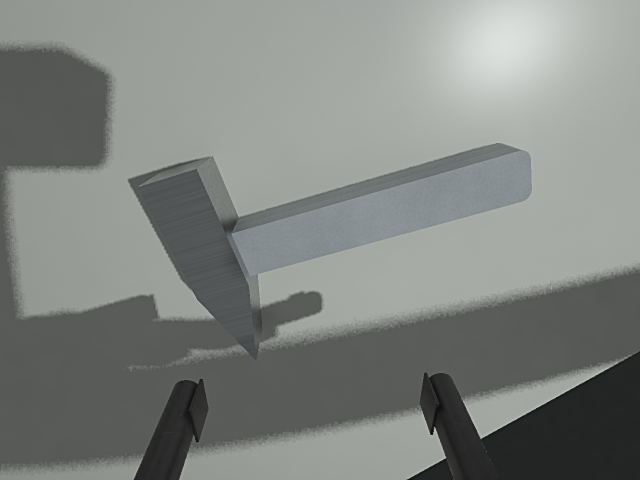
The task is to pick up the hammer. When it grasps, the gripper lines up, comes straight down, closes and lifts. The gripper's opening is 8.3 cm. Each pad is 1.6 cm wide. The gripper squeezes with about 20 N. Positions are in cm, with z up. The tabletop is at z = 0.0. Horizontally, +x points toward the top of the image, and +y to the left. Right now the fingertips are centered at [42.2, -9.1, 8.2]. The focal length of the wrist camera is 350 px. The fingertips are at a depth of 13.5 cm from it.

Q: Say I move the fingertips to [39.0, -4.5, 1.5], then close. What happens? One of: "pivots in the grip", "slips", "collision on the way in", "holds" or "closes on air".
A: pivots in the grip
